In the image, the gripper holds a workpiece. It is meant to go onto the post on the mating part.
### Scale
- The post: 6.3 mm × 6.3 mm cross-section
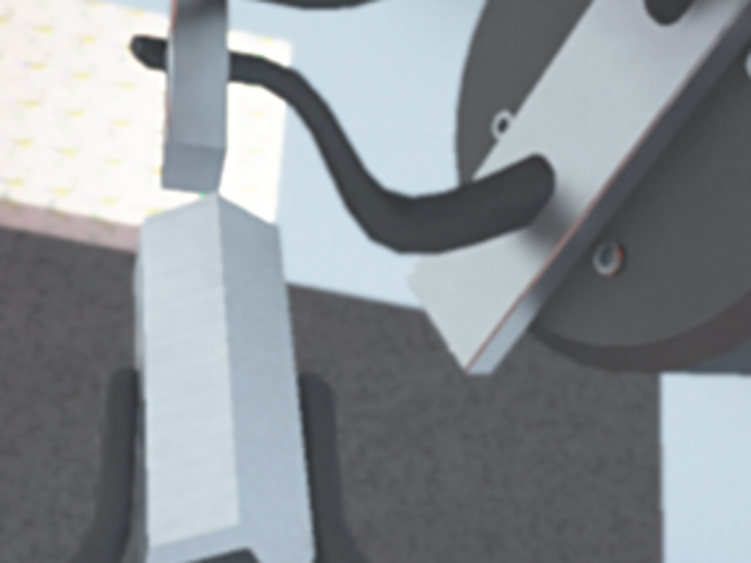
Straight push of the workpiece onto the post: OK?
Not yet. Tilt the workpiece's tail end 3° left, pivoting on its leading end. Roll it 31° clockwise, as seen from its tail end. Move the workpiece 1.5 mm left and 1.8 mm to the near side. Then push it straight on.
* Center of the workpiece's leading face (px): (206, 247)
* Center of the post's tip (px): (193, 169)
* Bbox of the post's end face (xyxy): [158, 141, 229, 197]
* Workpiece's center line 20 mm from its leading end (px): (215, 406)
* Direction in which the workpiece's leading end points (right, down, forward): [-0.04, -0.79, 0.61]
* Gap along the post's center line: 9.6 mm
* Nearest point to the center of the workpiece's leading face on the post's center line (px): (191, 234)
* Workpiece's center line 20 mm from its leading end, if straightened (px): (202, 401)
